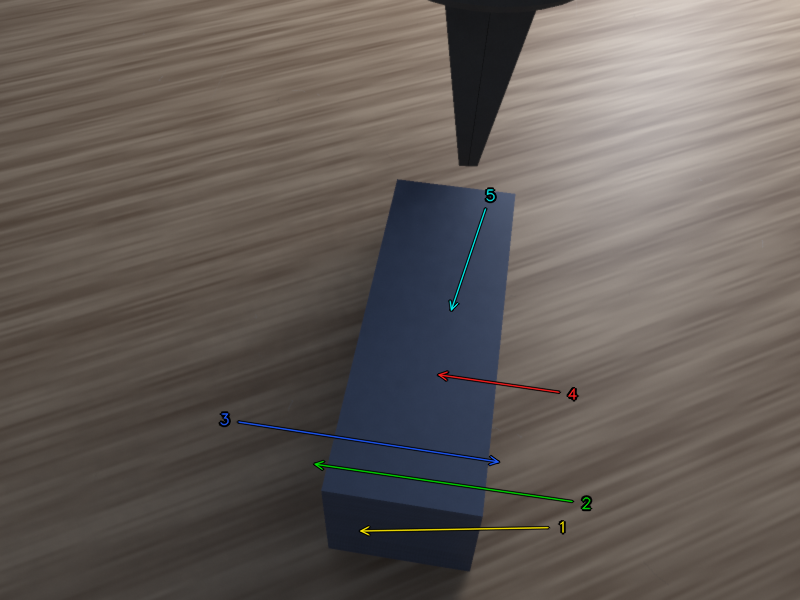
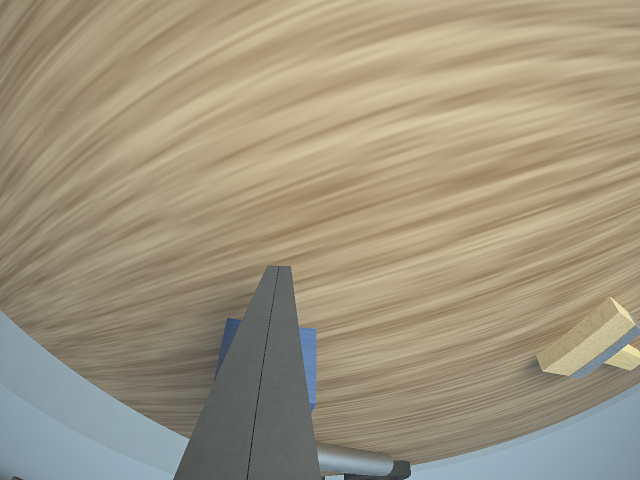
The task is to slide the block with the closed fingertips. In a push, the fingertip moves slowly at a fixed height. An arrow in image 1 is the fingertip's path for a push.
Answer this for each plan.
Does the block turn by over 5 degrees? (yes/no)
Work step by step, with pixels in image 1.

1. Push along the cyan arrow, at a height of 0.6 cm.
Center of mass: (429, 355)
Path: (485, 208) to (451, 309)
The line of the push goes through the center of mass.
That leaves almost no lever to turn it.
Answer: no
